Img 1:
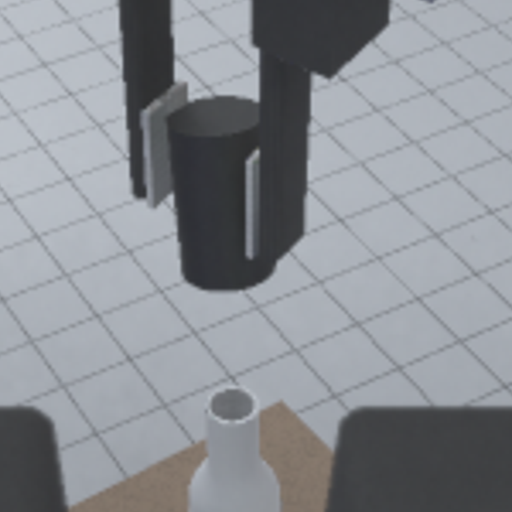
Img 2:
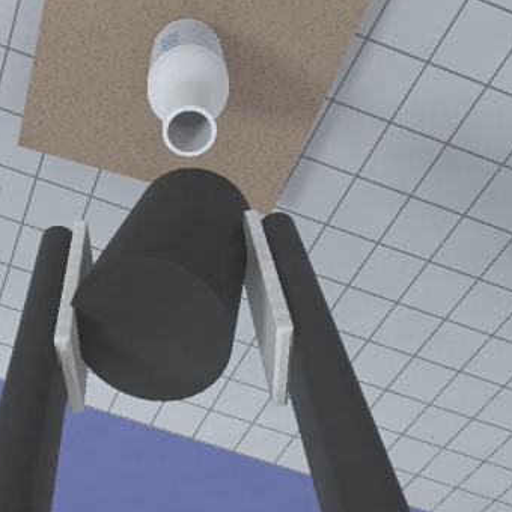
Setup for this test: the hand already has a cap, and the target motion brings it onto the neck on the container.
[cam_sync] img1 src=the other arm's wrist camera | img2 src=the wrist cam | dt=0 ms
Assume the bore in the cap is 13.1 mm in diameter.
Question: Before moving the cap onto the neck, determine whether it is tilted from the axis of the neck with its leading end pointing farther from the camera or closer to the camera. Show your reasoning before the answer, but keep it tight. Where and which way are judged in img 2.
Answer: Leading end at (193, 223)
30 mm back along its center line: (150, 327)
If it were straight, that would be at (198, 361)
The difference has a component of 30.1 px closer to the camera
At about 7.03 px/mm, that's 30.1 / 7.03 = 4.3 mm
Its back end leans asin(4.3 / 30) = 8° that way, so its leading end points farther from the camera
=> farther
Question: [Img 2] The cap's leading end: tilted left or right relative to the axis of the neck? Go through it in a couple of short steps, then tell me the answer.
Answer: Leading end at (193, 223)
30 mm back along its center line: (150, 327)
If it were straight, that would be at (198, 361)
The difference has a component of 46.5 px left
At about 9.24 px/mm, that's 46.5 / 9.24 = 5.0 mm
Its back end leans asin(5.0 / 30) = 10° that way, so its leading end points right
=> right
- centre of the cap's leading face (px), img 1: (228, 269)
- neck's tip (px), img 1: (232, 404)
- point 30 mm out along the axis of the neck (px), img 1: (229, 296)
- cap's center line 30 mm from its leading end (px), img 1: (216, 121)
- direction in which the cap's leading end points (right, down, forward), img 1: [0.08, 0.83, 0.55]
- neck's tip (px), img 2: (189, 131)
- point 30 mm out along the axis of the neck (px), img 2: (191, 200)
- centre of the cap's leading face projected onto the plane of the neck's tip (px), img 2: (189, 132)
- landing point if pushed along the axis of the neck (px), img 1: (232, 405)
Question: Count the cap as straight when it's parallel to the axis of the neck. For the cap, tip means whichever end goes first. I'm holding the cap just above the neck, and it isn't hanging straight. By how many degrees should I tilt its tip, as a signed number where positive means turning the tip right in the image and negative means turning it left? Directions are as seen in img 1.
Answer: -3°
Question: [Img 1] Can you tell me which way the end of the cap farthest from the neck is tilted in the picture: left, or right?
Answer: Left
